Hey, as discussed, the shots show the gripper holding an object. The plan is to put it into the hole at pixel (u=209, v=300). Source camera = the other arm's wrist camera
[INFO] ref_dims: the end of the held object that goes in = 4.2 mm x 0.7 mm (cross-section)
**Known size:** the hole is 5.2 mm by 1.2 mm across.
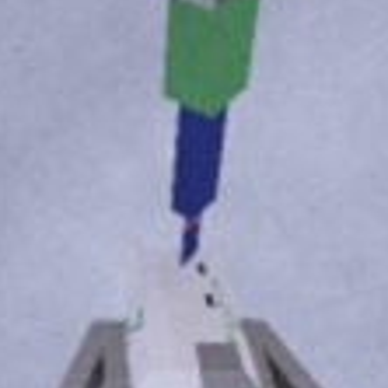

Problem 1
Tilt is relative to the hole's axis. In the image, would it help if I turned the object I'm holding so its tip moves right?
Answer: Yes
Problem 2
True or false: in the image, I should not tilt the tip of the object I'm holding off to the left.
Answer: True
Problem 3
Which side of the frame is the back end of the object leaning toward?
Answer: Right
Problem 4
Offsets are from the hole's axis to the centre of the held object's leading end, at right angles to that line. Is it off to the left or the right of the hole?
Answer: left
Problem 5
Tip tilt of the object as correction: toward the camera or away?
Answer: As correction, the tip should be tilted 21° toward the camera.
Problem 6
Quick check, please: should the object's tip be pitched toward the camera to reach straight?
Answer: Yes
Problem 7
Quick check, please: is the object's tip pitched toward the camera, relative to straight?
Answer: No
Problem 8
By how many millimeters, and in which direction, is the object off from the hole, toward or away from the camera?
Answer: 4.2 mm away from the camera
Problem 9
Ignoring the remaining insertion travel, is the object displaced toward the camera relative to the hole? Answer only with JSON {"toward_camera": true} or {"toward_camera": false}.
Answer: {"toward_camera": false}
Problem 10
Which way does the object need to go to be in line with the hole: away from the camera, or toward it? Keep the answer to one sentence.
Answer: It needs to go toward the camera.
